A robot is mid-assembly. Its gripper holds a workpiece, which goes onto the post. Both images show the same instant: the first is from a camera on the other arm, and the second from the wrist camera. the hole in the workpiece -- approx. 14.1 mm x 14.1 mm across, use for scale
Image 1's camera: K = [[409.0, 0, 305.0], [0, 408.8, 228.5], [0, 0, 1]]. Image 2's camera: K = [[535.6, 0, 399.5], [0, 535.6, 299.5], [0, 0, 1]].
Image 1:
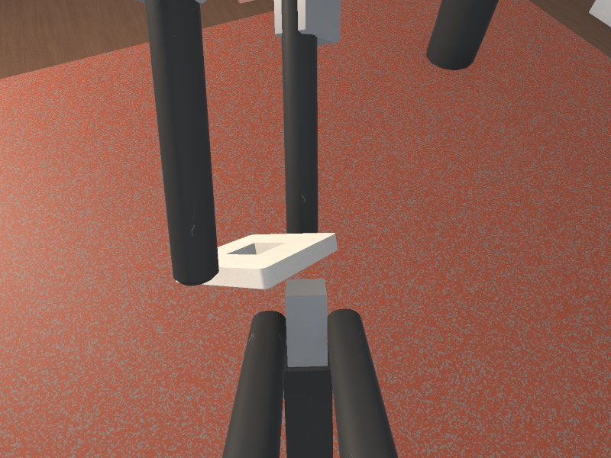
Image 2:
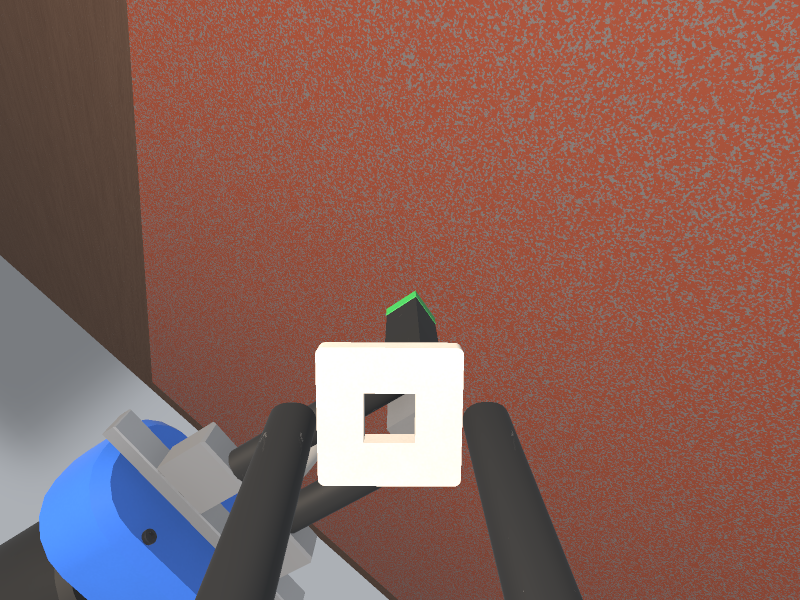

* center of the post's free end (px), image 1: (305, 286)
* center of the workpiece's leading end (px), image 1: (259, 265)
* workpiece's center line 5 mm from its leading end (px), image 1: (256, 251)
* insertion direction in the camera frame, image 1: [0.02, 0.96, 0.27]
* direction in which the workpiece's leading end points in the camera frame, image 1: [0.16, 0.97, 0.18]
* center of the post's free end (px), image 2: (417, 434)
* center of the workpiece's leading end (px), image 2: (389, 410)
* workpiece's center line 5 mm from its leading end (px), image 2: (389, 417)
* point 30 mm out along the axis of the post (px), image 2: (421, 501)
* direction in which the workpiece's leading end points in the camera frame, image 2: [0.00, -0.17, 0.99]
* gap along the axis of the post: 7.8 mm
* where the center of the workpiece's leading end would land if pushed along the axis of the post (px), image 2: (390, 396)
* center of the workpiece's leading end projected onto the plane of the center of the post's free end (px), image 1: (260, 287)

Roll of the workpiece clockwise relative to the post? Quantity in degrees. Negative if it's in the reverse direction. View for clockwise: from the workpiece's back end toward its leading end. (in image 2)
35

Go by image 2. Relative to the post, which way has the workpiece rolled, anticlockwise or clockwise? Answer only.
clockwise

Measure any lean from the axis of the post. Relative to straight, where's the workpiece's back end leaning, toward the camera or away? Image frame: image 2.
It's leaning toward the camera.

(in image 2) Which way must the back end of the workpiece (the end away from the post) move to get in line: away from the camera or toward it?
Away from the camera

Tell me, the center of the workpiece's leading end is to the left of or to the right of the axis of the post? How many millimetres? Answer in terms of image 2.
8.0 mm left

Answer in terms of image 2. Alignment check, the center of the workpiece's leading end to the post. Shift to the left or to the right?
right

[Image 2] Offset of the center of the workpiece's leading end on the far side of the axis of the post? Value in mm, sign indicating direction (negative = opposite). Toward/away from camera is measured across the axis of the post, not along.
-13.0

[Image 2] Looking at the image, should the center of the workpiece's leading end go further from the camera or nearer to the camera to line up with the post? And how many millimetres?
13.0 mm further
